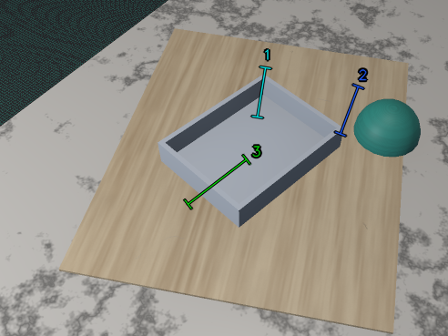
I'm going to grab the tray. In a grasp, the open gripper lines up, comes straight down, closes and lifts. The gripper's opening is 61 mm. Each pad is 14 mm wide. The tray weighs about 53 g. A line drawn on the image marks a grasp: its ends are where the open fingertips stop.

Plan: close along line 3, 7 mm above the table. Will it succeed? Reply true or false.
true
